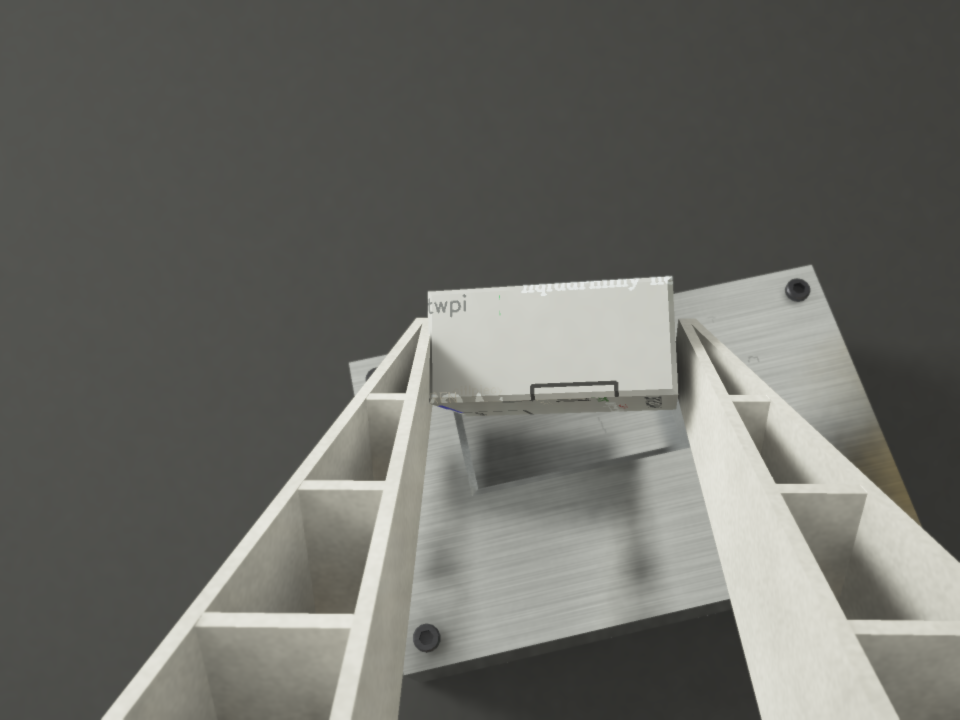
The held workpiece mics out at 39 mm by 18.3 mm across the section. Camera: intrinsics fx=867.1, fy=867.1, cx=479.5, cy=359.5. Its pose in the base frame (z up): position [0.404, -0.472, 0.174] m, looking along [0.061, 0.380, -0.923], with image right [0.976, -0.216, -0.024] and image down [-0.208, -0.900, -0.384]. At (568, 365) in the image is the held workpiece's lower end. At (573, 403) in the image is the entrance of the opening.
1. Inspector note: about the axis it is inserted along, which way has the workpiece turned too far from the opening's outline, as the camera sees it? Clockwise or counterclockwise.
clockwise

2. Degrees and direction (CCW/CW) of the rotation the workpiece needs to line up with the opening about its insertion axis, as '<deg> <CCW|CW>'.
13 CCW

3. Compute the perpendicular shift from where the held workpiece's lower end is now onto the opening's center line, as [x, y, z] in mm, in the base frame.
[2.1, -1.5, 0.0]

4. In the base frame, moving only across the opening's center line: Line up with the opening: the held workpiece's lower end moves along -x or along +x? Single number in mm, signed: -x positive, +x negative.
-2.1

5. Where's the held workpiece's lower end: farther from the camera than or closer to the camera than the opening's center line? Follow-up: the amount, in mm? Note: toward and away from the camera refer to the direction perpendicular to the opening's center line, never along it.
Farther, 0.5 mm

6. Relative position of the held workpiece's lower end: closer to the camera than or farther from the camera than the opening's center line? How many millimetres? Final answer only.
Farther, 0.5 mm

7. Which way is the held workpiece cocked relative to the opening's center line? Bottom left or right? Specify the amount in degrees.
Right, 7 degrees

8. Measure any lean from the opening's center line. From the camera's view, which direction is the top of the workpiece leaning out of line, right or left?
Left

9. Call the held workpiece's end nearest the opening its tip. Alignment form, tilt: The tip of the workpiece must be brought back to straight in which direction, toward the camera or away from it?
The tip must be brought back 17° toward the camera.

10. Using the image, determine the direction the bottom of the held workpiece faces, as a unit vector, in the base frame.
[0.23, 0.20, -0.95]

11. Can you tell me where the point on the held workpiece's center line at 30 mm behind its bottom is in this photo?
(547, 340)

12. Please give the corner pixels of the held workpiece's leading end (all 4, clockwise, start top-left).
(471, 327), (667, 316), (671, 405), (473, 412)

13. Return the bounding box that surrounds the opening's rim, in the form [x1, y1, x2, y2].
[451, 325, 700, 487]

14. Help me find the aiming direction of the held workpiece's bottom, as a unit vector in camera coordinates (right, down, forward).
[0.21, 0.14, 0.97]

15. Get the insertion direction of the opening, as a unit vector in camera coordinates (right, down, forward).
[0.02, 0.38, 0.92]

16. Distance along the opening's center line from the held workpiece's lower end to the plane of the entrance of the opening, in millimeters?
18.6 mm

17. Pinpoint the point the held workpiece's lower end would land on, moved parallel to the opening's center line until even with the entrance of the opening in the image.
(562, 398)

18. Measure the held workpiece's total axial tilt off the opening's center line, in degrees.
18 degrees
